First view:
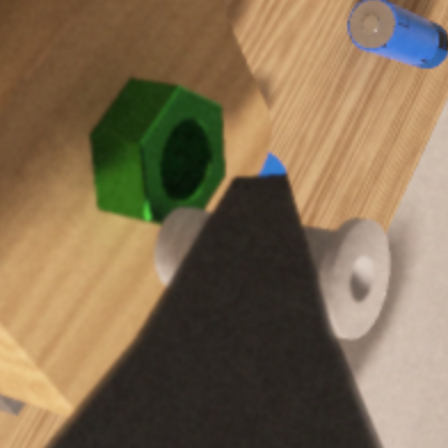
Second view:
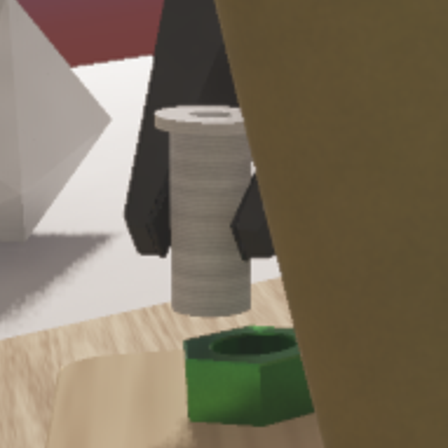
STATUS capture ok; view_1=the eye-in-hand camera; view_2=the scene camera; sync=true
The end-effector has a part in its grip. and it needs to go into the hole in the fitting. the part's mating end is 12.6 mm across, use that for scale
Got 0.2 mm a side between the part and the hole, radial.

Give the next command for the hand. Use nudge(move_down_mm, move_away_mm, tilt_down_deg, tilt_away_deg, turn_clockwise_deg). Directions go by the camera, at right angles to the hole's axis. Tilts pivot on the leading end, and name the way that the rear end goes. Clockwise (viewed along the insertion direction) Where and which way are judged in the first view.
nudge(-13.5, 1.8, 3, 2, 0)
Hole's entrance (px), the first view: (187, 161)
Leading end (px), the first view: (180, 247)
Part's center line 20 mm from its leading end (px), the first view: (289, 266)
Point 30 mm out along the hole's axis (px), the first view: (354, 193)
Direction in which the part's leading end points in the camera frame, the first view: [-0.86, -0.12, 0.49]
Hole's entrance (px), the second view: (254, 343)
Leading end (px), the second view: (211, 307)
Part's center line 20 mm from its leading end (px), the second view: (211, 187)
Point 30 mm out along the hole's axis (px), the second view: (243, 157)
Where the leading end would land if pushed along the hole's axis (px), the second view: (213, 327)
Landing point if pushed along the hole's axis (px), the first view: (162, 243)
